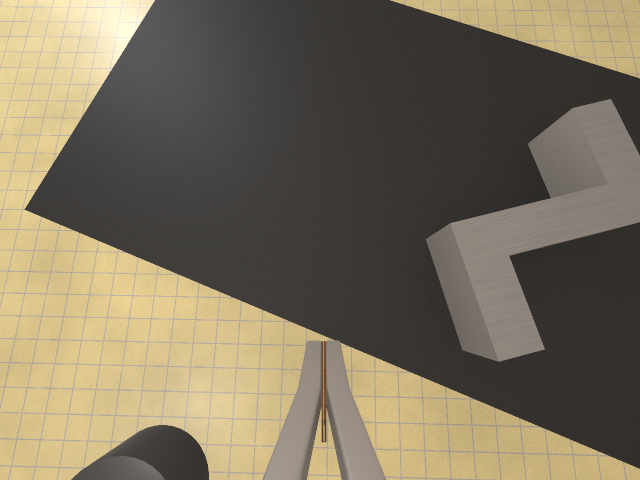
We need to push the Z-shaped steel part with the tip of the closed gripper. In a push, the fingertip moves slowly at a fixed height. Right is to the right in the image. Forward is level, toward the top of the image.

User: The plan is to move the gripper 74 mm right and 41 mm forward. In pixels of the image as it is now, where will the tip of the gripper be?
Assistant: [474, 262]

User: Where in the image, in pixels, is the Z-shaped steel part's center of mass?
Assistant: [534, 228]

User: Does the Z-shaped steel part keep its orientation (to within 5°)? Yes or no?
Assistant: Yes
